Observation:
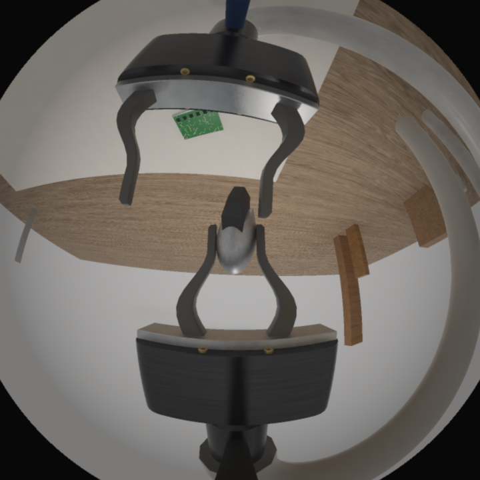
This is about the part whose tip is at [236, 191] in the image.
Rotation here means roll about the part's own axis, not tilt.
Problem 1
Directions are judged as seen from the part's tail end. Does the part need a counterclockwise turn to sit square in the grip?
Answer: no
